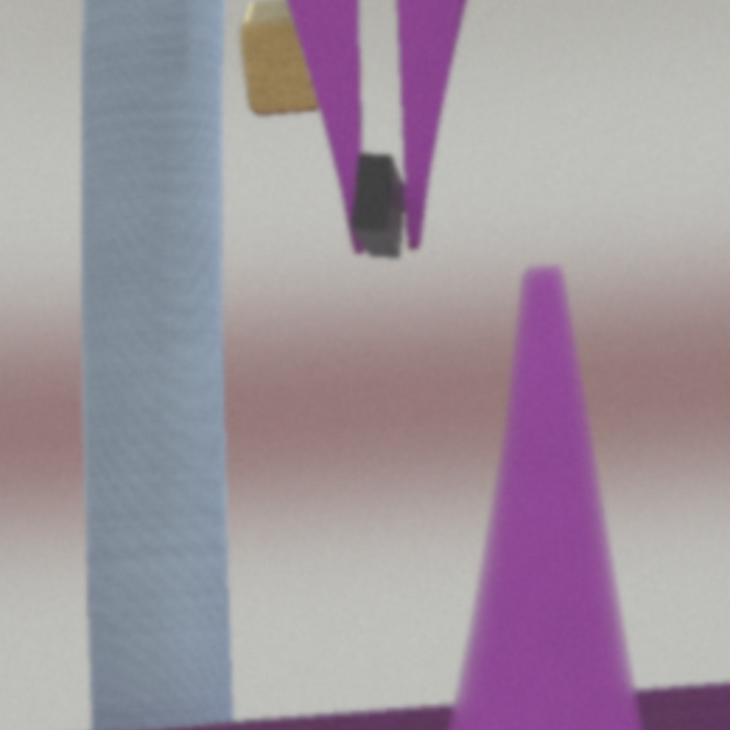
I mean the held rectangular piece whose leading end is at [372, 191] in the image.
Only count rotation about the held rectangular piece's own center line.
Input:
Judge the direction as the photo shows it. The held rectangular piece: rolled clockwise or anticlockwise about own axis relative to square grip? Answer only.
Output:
Clockwise
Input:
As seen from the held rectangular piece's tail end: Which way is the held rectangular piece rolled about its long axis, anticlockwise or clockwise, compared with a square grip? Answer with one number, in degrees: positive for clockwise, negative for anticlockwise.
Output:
-9.0
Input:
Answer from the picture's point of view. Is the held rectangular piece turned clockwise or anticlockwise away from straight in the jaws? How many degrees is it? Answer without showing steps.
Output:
9.0 degrees clockwise
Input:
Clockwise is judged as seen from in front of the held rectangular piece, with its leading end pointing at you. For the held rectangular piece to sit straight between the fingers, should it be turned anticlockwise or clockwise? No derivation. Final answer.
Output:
Anticlockwise
